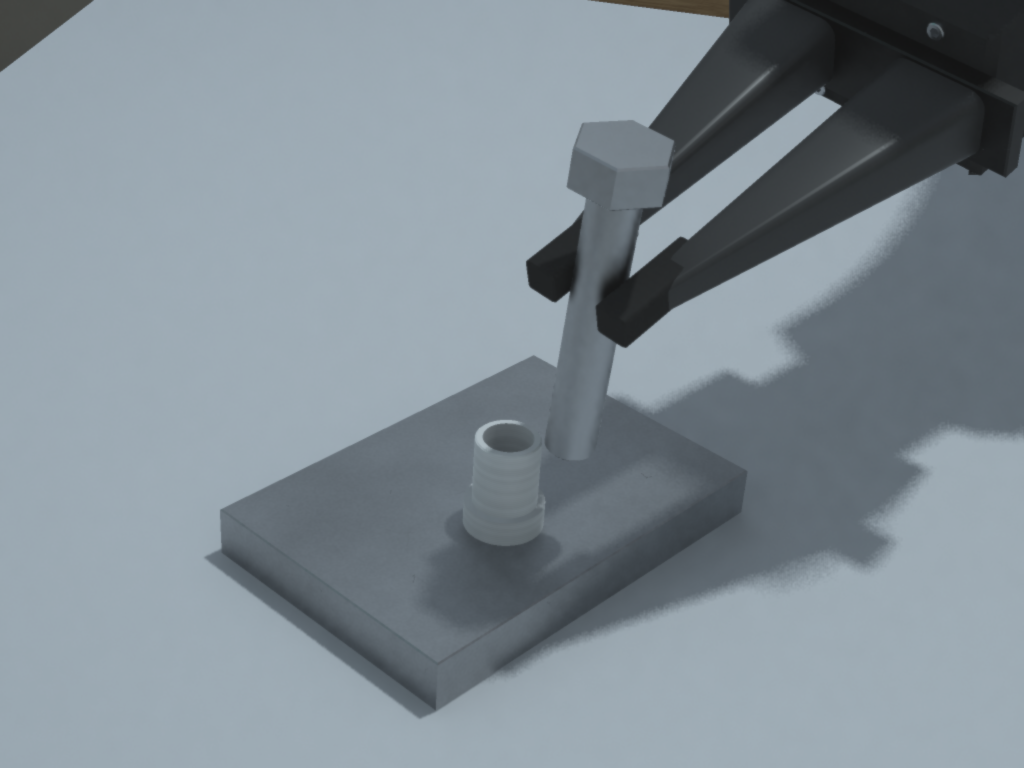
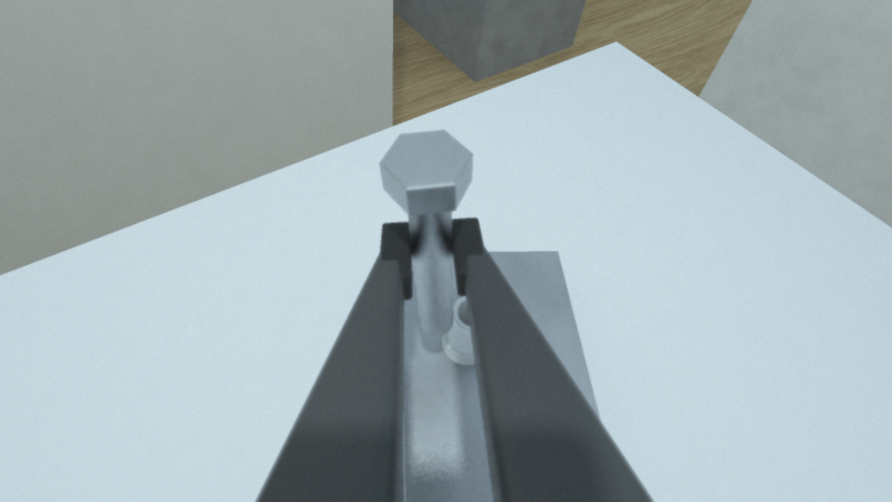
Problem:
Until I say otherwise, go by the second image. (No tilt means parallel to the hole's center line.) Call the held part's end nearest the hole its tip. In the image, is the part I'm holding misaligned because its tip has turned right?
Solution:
Yes
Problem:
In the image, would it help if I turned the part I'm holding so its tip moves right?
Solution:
No
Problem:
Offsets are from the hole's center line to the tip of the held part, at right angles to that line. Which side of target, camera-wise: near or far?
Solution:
Near.
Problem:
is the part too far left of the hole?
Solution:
yes
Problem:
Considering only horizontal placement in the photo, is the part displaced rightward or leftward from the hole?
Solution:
It's displaced leftward.
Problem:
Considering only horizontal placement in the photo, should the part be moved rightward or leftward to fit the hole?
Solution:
It should be moved rightward.
